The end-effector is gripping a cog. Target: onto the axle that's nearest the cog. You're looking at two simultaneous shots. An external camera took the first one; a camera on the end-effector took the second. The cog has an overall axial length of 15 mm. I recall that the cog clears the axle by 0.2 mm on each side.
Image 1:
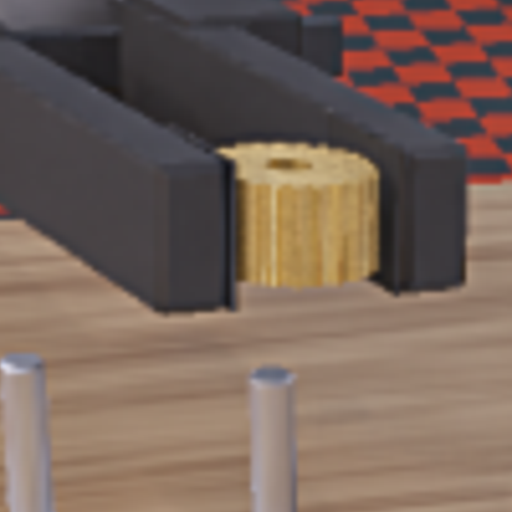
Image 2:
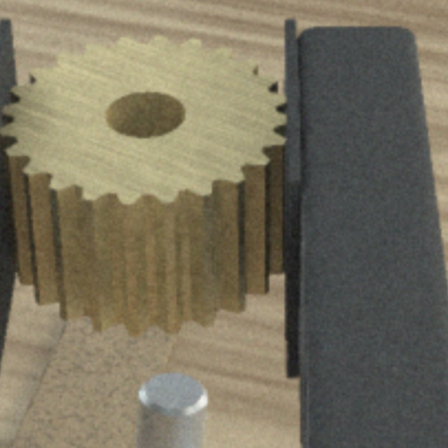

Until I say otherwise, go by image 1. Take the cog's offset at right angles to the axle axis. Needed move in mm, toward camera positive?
1 mm

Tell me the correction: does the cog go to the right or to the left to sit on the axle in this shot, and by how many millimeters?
To the left, 3 millimeters

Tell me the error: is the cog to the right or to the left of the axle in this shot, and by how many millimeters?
To the right, 3 millimeters

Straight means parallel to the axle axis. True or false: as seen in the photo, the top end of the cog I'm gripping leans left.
False

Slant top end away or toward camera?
toward

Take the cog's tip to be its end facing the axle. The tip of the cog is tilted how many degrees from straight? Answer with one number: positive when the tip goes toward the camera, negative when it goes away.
+8°

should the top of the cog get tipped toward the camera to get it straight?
yes
